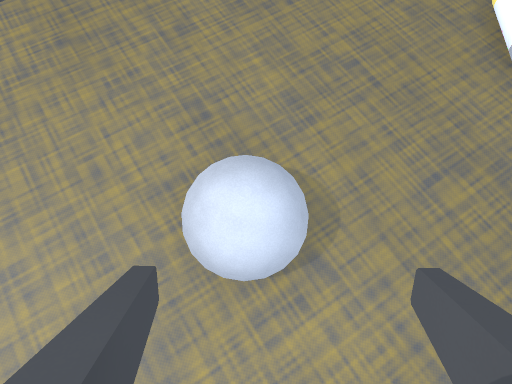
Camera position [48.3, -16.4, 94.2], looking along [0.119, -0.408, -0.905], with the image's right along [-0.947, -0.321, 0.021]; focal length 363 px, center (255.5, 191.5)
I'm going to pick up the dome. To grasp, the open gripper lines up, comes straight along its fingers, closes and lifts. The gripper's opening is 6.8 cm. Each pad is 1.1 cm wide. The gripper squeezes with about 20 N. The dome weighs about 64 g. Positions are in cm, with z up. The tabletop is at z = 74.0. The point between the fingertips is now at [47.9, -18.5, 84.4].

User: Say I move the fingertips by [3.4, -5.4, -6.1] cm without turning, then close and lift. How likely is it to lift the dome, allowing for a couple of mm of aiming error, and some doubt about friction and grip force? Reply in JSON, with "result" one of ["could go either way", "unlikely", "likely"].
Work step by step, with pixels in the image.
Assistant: Open fingertips: [170, 178] and [309, 180]
Their height above the table: 4.3 cm
Way in: clear.
Between the pads: nothing. They close 0.3 cm short of it.
Answer: {"result": "unlikely"}

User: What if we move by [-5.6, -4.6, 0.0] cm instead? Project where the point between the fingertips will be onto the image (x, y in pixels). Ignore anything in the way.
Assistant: [508, 199]

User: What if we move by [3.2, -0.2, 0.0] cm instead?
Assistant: [179, 238]

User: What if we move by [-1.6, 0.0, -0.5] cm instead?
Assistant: [341, 306]

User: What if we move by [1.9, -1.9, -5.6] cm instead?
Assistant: [245, 253]

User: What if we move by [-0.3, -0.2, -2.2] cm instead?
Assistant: [289, 293]

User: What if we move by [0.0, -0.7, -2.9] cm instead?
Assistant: [283, 281]
